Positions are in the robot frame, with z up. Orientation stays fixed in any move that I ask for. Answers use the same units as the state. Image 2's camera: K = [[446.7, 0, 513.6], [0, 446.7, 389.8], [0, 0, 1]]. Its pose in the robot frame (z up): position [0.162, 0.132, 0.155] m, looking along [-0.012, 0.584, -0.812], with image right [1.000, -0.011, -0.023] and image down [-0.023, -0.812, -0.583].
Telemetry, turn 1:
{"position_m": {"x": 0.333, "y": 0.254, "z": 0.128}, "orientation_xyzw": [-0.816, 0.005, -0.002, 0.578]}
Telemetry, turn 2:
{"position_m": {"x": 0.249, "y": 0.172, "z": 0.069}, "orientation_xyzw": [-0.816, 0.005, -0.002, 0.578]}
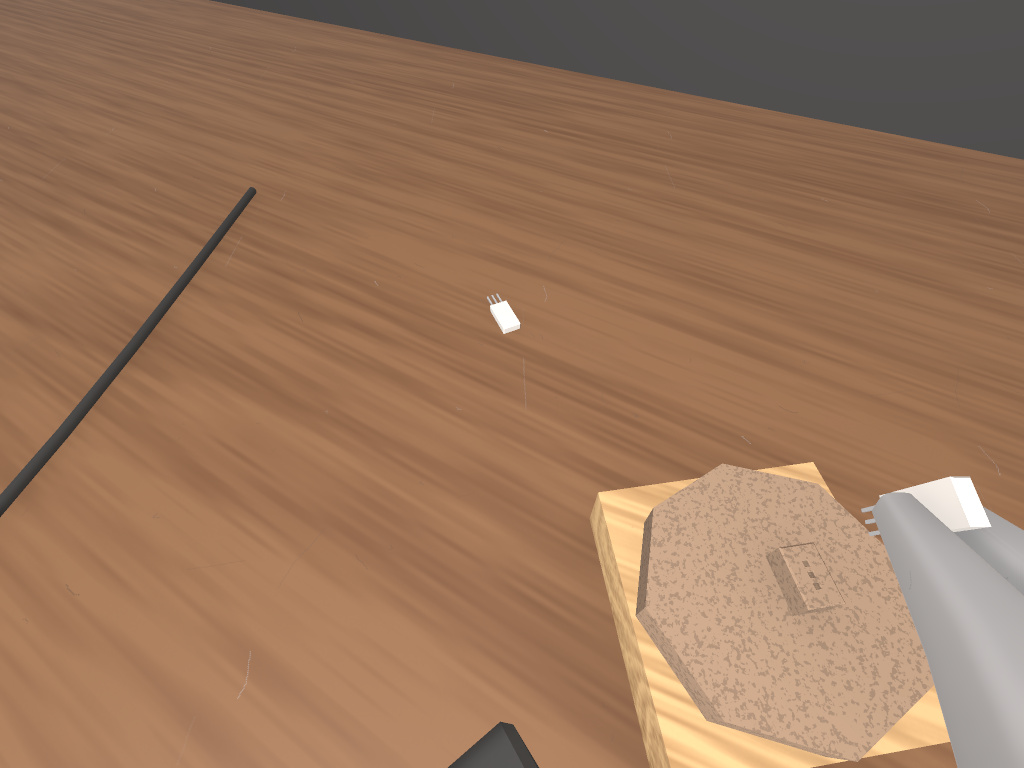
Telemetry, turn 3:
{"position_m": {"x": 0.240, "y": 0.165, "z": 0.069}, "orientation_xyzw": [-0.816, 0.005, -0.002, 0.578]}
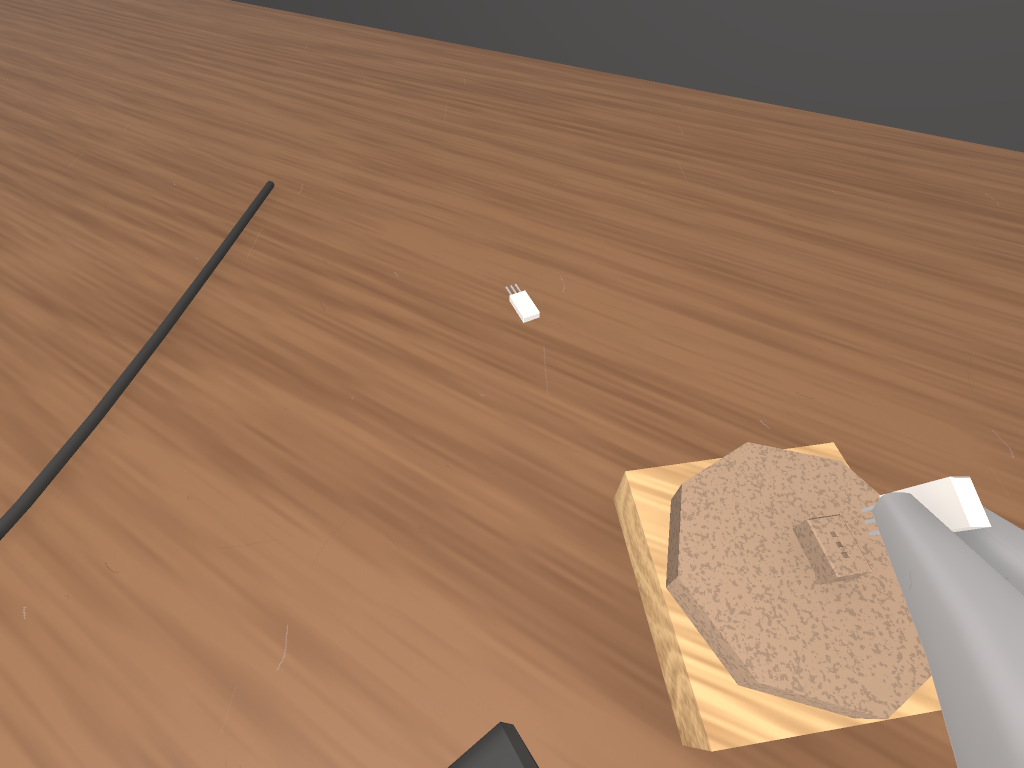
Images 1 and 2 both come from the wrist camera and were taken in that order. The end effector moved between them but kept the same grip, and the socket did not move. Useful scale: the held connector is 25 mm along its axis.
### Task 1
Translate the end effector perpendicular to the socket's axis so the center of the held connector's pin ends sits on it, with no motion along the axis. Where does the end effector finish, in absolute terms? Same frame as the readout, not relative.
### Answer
{"x": 0.240, "y": 0.164, "z": 0.069}
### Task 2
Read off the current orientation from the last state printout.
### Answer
[-0.816, 0.005, -0.002, 0.578]
